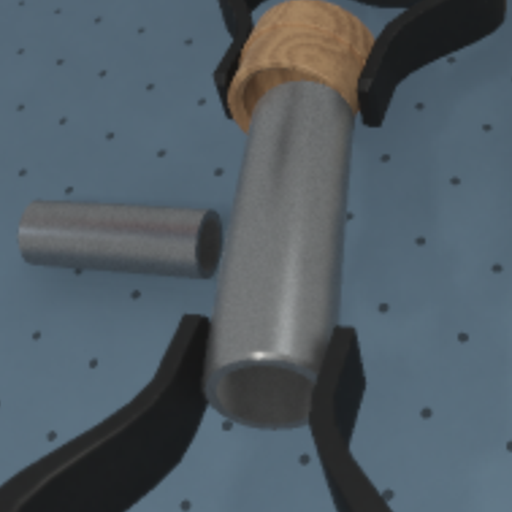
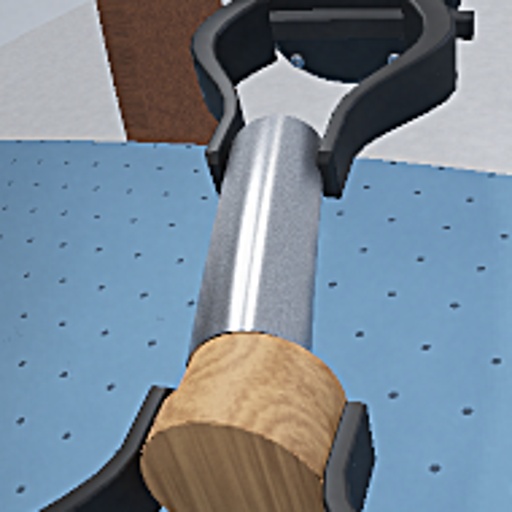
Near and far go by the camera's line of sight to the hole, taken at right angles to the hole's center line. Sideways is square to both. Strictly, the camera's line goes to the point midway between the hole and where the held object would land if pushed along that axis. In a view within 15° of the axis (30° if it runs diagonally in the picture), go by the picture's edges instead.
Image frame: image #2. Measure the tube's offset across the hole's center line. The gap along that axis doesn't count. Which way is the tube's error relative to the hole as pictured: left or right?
Left
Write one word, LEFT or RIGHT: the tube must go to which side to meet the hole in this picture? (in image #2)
RIGHT
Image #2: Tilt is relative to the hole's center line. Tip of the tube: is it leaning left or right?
Right.
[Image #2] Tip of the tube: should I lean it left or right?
Left.
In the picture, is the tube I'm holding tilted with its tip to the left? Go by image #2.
No
